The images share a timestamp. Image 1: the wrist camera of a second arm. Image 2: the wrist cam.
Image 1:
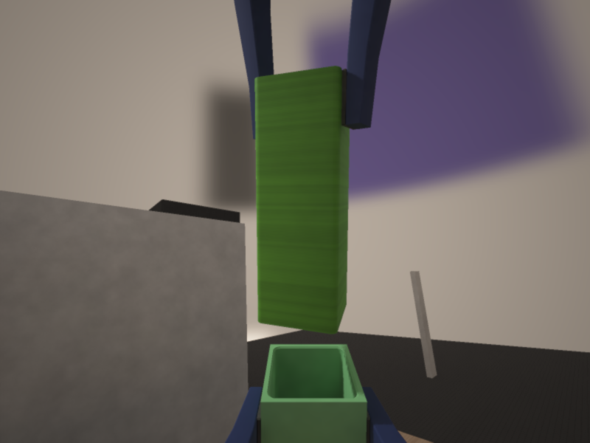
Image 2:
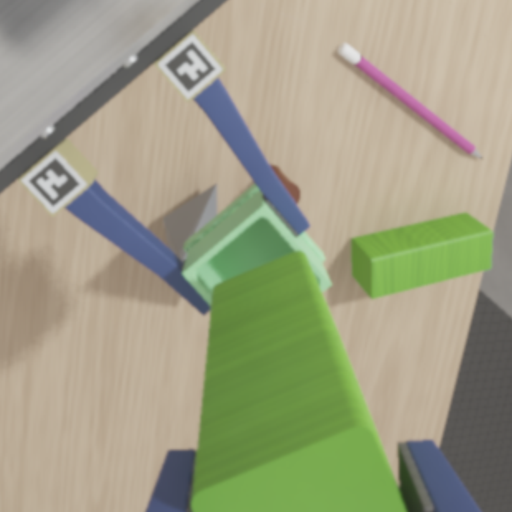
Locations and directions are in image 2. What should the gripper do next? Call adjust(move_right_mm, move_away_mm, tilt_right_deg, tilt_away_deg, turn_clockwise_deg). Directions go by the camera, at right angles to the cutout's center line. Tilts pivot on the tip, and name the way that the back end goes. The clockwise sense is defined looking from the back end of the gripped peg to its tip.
adjust(-4.4, -3.2, 0, 0, -18)
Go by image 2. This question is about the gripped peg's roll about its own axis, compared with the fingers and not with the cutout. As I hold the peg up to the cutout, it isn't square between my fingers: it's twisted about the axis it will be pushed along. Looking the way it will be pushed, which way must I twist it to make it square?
Clockwise
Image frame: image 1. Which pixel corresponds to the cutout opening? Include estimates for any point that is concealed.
(310,368)
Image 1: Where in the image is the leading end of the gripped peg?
(305,311)
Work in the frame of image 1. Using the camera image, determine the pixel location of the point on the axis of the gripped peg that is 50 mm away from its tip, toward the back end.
(305,190)
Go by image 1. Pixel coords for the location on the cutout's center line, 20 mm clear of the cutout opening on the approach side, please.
(311,320)
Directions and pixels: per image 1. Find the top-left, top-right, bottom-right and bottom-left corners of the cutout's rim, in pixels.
(275,347), (342,347), (358,396), (268,396)
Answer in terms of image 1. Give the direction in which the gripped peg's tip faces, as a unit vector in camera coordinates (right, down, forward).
[0.00, 1.00, 0.09]
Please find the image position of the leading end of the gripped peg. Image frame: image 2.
(275,312)
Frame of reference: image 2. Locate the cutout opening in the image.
(257,279)
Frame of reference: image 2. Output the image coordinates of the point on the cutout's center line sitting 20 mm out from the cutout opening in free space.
(259,302)
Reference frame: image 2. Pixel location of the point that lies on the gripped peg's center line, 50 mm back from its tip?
(291,406)
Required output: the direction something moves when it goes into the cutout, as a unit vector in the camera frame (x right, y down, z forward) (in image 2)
[-0.02, -0.06, 1.00]
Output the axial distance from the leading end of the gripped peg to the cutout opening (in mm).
22 mm
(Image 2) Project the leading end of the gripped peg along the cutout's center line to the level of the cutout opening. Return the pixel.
(271,286)
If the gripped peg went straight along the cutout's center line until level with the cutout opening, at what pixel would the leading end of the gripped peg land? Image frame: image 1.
(305,360)
